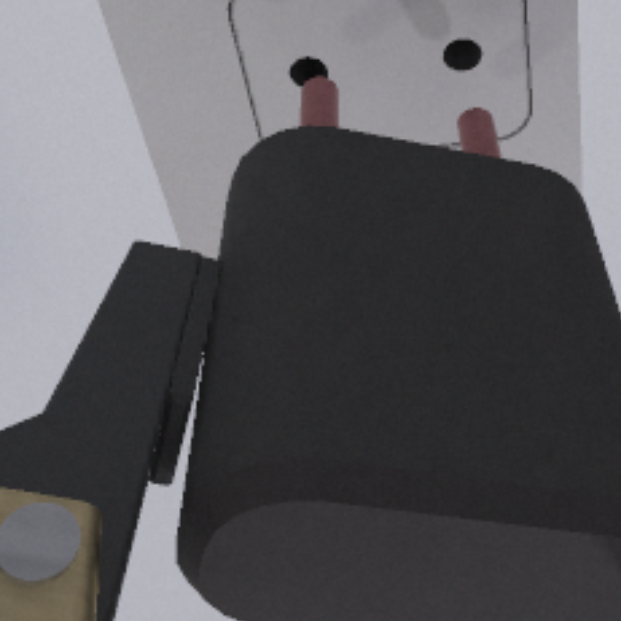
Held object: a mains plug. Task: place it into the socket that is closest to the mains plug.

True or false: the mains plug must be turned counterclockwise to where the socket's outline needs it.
True
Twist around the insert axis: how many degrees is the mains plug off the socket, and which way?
23°, clockwise
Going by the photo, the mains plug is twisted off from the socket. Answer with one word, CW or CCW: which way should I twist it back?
CCW
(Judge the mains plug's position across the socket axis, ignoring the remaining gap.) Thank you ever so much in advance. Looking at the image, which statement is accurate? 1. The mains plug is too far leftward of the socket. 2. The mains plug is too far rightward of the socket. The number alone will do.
2
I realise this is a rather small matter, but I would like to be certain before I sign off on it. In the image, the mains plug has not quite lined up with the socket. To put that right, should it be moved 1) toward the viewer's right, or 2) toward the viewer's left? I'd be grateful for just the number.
2
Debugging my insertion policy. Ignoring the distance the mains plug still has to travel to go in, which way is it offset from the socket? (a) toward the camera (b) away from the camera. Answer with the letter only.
b
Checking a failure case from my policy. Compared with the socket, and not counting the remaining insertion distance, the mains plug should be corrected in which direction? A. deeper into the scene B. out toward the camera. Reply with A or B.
B
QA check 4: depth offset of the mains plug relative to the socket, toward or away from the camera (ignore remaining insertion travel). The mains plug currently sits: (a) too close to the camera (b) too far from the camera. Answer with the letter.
b
